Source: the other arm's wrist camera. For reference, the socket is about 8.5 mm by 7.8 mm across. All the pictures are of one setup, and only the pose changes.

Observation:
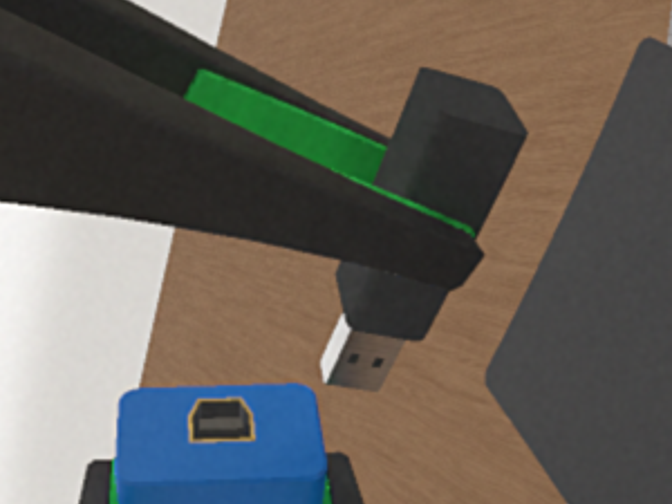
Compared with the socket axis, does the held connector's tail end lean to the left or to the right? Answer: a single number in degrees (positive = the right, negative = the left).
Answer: 15
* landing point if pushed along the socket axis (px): [341, 417]

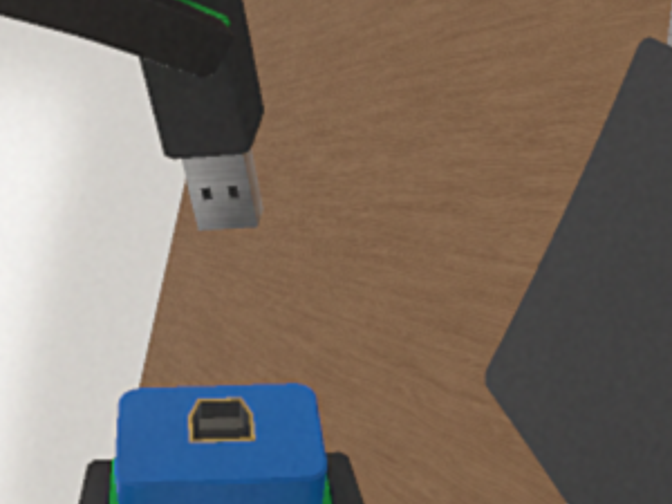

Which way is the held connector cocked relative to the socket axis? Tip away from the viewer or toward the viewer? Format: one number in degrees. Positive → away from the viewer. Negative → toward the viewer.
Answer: -2

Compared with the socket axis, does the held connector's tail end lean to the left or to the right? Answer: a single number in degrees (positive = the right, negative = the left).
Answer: -11
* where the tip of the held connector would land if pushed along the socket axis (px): [232, 376]
